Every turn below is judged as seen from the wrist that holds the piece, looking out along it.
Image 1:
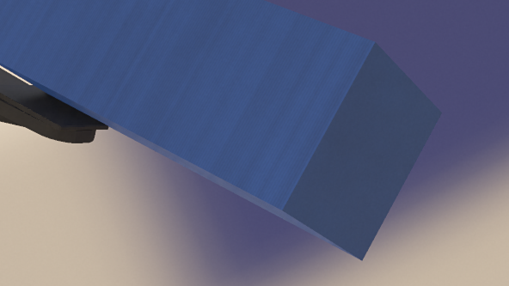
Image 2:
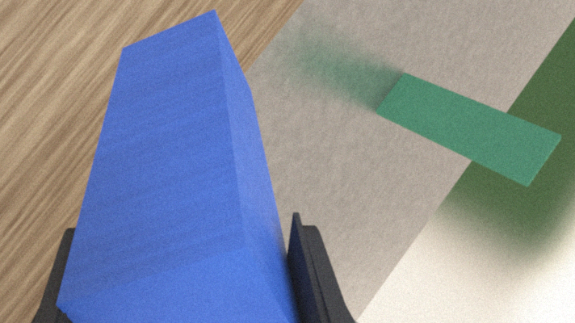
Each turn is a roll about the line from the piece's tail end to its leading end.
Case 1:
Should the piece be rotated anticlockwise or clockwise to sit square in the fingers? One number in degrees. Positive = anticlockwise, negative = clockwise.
-24
